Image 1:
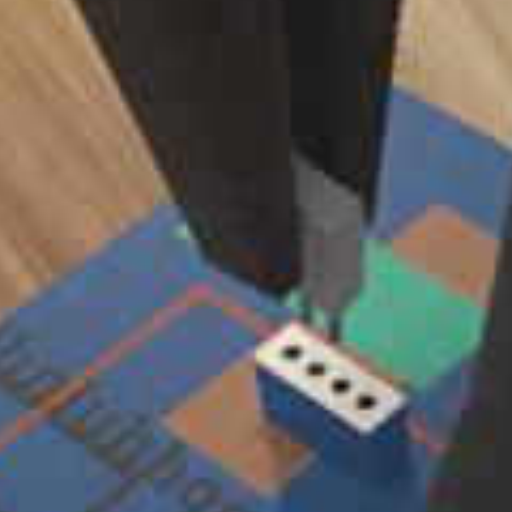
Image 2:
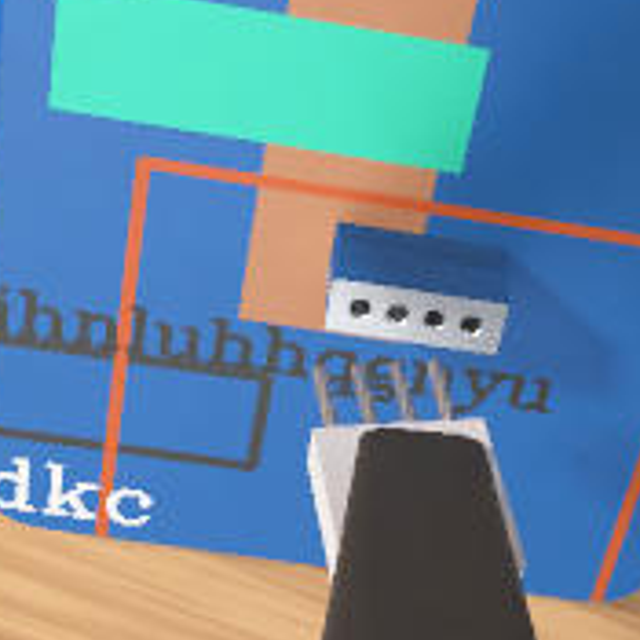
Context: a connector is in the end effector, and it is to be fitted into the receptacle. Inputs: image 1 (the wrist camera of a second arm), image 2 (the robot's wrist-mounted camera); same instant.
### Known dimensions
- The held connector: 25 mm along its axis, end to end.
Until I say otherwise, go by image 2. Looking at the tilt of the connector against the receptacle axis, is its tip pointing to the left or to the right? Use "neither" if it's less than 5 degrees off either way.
Left

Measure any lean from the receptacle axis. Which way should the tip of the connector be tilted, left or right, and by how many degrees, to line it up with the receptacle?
Right, 11.4 degrees

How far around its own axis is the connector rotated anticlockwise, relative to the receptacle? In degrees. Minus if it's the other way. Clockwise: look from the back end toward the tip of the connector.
3.4

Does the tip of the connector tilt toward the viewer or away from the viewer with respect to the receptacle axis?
Toward

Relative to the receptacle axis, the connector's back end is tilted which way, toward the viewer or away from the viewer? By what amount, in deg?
Away, 9.3 degrees
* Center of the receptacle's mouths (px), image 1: (328, 377)
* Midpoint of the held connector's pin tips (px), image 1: (293, 309)
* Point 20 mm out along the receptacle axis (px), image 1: (309, 236)
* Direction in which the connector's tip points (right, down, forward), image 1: [-0.07, 0.54, 0.84]
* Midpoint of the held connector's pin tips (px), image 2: (377, 366)
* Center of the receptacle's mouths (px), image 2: (416, 317)
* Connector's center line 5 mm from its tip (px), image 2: (387, 408)
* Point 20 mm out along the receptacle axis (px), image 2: (416, 457)
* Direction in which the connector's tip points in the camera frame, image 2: [-0.19, -0.71, 0.67]
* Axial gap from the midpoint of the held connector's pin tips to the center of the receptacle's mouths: 7.9 mm
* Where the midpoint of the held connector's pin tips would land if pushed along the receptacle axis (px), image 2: (378, 314)
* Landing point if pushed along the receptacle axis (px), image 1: (301, 363)
